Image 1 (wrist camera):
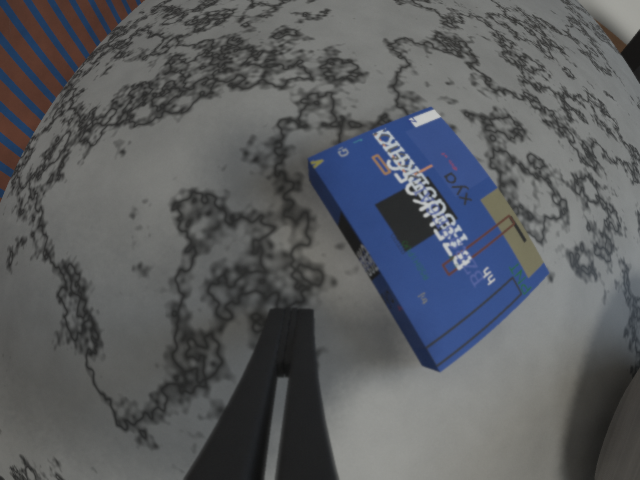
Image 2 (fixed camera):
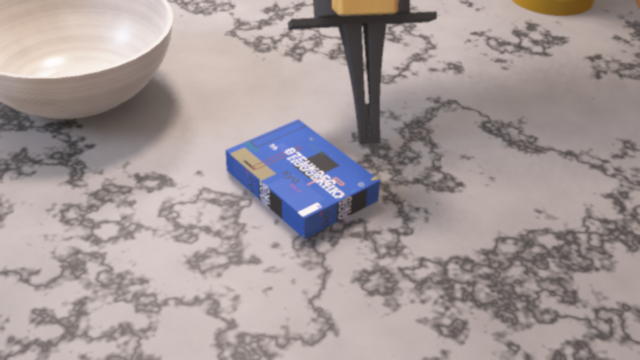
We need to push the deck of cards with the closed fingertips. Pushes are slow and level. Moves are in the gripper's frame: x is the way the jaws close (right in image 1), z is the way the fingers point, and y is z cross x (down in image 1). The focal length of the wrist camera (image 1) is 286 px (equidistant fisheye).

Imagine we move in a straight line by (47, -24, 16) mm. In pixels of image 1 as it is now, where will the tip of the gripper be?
(408, 240)

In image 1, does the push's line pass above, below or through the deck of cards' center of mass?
Through it

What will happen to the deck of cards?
It slides along with almost no turn.
